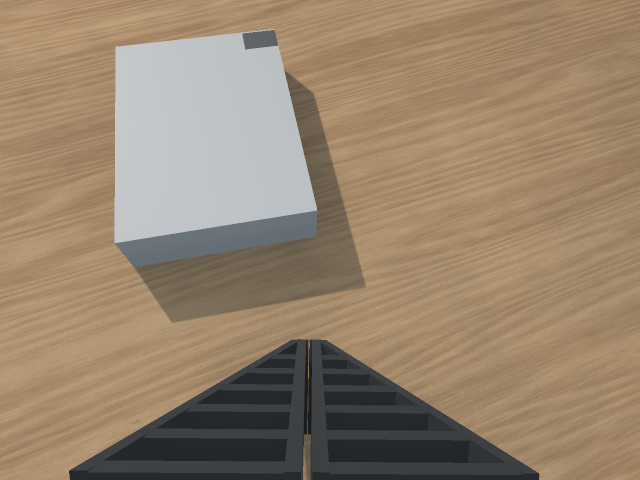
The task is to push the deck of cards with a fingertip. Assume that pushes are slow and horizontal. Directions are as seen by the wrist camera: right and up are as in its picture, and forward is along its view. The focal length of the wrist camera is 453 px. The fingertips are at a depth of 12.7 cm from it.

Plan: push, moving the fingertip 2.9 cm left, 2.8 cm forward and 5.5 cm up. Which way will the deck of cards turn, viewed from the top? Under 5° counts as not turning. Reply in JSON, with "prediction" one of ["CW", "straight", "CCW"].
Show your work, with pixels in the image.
The push goes from [308, 354] to [227, 173].
In the image, it goes mostly up.
The center of mass is at [210, 136]. Projected to the push's height, it's at [212, 143].
The push's line passes through the center of mass.
Pushing up, through the center of mass, slides it with almost no turn.
Answer: {"prediction": "straight"}

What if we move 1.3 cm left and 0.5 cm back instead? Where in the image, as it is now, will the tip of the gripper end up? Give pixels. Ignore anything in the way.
[259, 359]

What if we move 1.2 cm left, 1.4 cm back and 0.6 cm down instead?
[259, 392]
